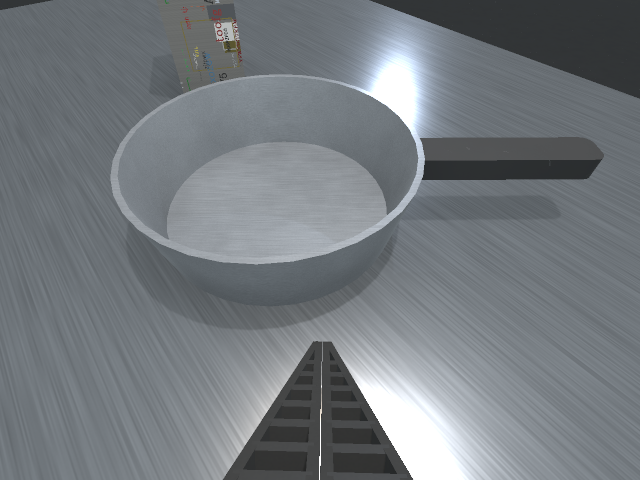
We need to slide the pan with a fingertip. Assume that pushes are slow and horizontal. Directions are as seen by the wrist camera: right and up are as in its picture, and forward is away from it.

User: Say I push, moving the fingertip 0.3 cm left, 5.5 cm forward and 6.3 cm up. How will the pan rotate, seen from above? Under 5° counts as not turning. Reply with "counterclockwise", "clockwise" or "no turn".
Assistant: counterclockwise
